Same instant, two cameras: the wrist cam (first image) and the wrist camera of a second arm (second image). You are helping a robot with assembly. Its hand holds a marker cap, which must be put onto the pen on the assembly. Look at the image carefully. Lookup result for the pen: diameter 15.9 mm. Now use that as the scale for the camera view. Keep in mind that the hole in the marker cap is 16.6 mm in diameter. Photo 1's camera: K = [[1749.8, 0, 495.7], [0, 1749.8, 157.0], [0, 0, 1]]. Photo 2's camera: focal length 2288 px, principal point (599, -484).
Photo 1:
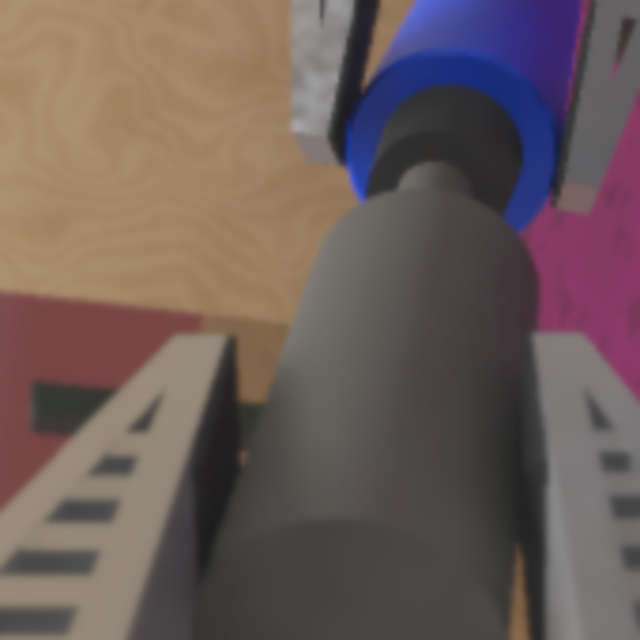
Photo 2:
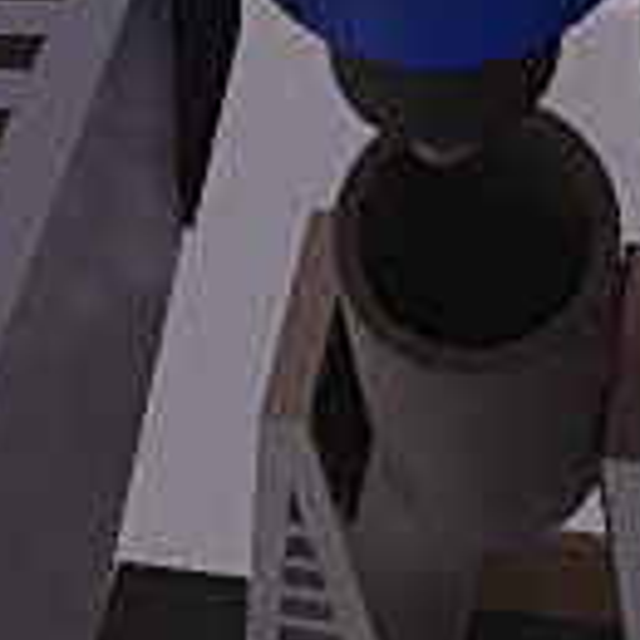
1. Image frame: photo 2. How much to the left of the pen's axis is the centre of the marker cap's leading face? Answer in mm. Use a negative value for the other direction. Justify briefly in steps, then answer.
Leading end at (475, 229), pen at (446, 131)
Gap along the axis ≈ 13.7 mm
Pushed straight on, it lands at (475, 128)
Its miss has a component of 28.9 px to the right
Scale that way ≈ 15.36 px/mm
Offset = 28.9 / 15.36 = 1.9 mm
=> -1.9

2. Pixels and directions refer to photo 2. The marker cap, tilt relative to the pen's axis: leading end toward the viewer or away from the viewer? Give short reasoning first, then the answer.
Leading end at (475, 229)
30 mm back along its center line: (488, 360)
If it were straight, that would be at (476, 410)
The difference has a component of 48.1 px away from the viewer
At about 12.32 px/mm, that's 48.1 / 12.32 = 3.9 mm
Its back end leans asin(3.9 / 30) = 7° that way, so its leading end points toward the viewer
=> Toward

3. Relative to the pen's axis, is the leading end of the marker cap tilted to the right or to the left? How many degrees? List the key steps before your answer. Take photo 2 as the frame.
Leading end at (475, 229)
30 mm back along its center line: (488, 360)
If it were straight, that would be at (476, 410)
The difference has a component of 13.5 px to the right
At about 12.61 px/mm, that's 13.5 / 12.61 = 1.1 mm
Its back end leans asin(1.1 / 30) = 2° that way, so its leading end points to the left
=> 2 deg left
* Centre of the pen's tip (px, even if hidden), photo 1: (423, 234)
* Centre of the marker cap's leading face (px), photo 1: (425, 290)
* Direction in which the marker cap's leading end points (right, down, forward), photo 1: [0.07, -0.41, 0.91]
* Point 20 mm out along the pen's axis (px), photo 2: (449, 274)
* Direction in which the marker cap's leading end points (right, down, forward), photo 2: [0.01, -0.60, -0.80]
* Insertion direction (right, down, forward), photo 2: [0.04, -0.70, -0.71]
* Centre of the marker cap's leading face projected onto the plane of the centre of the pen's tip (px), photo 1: (442, 239)
